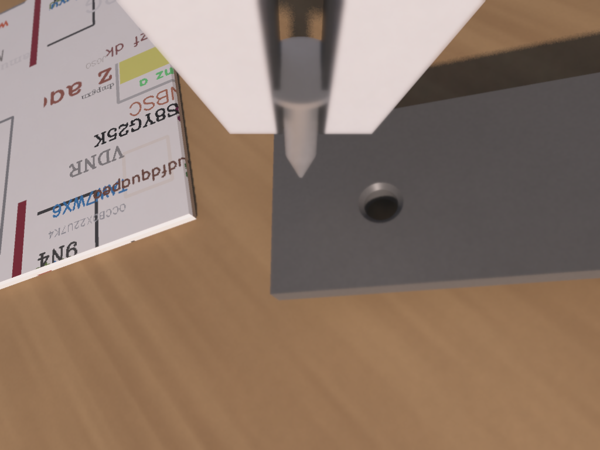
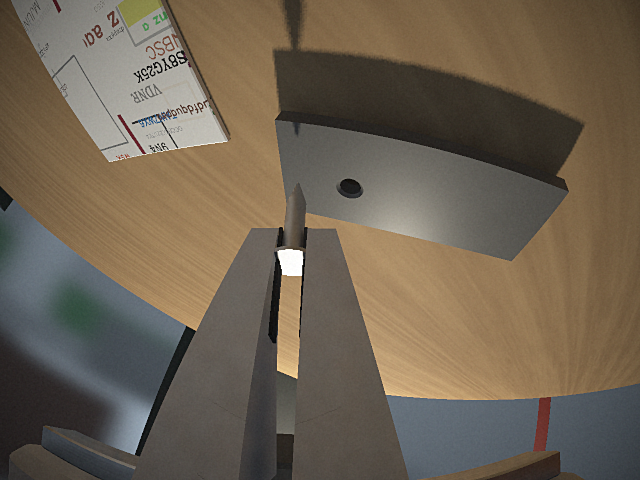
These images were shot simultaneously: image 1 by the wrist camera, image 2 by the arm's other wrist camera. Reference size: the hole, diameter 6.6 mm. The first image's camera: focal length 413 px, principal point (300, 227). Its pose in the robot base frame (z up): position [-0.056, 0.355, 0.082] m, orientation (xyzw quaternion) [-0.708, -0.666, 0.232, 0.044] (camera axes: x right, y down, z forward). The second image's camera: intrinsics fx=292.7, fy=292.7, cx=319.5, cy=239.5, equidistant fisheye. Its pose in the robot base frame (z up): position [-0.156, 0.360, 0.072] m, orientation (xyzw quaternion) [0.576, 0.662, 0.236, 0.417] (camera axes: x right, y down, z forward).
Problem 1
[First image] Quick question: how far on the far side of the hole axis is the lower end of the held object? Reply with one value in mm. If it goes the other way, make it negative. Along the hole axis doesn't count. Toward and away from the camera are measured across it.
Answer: 8.5
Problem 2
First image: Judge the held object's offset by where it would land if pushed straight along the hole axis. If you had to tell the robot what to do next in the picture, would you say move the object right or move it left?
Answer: I'd say move it right.
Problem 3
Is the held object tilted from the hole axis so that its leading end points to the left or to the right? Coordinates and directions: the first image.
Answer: left
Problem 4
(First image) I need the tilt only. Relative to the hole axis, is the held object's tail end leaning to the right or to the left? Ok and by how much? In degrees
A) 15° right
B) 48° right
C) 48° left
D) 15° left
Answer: A
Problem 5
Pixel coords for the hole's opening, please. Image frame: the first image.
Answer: (380, 202)
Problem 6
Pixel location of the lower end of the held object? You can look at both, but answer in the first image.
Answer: (300, 175)
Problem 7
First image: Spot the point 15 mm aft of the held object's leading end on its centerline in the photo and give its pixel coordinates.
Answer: (300, 126)
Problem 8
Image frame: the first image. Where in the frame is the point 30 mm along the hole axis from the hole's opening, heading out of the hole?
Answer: (357, 102)
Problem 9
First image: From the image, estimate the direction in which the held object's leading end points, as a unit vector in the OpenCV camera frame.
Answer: [0.00, 0.41, 0.91]
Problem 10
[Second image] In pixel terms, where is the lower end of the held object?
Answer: (298, 183)
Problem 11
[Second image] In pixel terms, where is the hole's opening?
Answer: (349, 188)
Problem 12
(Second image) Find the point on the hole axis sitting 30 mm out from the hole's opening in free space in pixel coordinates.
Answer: (322, 272)
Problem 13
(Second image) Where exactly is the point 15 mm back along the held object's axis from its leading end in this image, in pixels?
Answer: (294, 223)
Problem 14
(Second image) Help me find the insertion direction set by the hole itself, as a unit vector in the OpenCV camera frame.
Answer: [0.28, -0.79, 0.54]
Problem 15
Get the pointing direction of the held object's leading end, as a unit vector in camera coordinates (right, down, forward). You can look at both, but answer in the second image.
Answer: [0.01, -0.81, 0.58]
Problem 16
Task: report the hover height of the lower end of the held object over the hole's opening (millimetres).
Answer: 6.4
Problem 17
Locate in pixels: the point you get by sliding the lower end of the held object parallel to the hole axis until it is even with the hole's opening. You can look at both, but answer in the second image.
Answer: (305, 169)
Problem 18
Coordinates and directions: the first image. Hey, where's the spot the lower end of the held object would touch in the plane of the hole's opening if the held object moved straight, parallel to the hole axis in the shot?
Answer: (309, 191)
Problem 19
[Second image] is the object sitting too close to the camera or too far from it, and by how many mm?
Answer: too close to the camera, 0.7 mm
